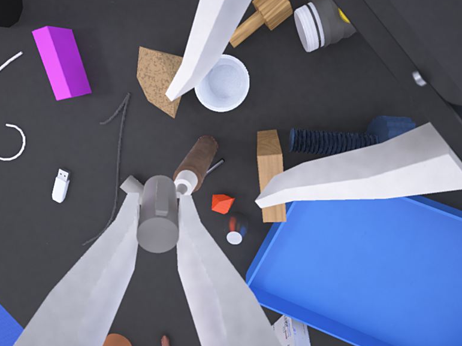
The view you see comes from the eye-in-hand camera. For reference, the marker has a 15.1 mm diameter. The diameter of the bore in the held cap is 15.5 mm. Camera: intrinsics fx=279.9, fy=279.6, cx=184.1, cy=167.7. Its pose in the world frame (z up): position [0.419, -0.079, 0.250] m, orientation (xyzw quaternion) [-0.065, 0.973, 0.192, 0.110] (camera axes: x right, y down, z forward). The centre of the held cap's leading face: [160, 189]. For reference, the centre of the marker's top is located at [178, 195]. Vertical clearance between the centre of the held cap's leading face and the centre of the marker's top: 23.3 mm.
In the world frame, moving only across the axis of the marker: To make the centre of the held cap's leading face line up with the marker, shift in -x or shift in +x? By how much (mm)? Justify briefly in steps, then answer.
Move right ≈ 3.9 mm, along [-1.00, -0.09, 0.00]
Move down in the image ≈ 14.4 mm, along [-0.09, 1.00, 0.00]
x: 3.9 × -1.0 + 14.4 × -0.09 = -5.2 mm
Answer: -x, 5.2 mm

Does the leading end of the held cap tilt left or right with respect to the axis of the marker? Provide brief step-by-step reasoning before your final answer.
Leading end at [160, 189]
30 mm back along its center line: [158, 221]
If it were straight, that would be at [138, 218]
The difference has a component of 19.0 px right
At about 2.15 px/mm, that's 19.0 / 2.15 = 8.8 mm
Its tail end leans asin(8.8 / 30) = 17° that way, so its leading end points left
Answer: left

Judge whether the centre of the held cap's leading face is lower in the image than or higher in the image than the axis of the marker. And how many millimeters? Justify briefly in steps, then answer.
Leading end at [160, 189], marker at [178, 195]
Gap along the axis ≈ 23.3 mm
Pushed straight on, it lands at [172, 173]
Its miss has a component of 20.9 px up in the image
Scale that way ≈ 1.46 px/mm
Offset = 20.9 / 1.46 = 14.3 mm
Answer: higher, 14.3 mm

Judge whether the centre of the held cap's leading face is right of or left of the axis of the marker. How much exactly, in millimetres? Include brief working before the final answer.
Leading end at [160, 189], marker at [178, 195]
Gap along the axis ≈ 23.3 mm
Pushed straight on, it lands at [172, 173]
Its miss has a component of 6.0 px left
Scale that way ≈ 1.56 px/mm
Offset = 6.0 / 1.56 = 3.8 mm
Answer: left, 3.8 mm

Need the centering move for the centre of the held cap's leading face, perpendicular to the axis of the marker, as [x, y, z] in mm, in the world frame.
[-5.1, 14.0, 0.0]

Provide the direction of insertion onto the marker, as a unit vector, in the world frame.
[0.00, 0.00, -1.00]

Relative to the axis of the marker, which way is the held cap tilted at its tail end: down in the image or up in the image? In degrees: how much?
down, 1°

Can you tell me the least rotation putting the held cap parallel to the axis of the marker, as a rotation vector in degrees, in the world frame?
[0, 17, 0]

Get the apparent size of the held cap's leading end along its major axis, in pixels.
32 px

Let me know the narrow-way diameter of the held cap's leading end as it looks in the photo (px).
28 px

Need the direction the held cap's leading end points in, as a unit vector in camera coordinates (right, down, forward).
[-0.06, -0.39, 0.92]
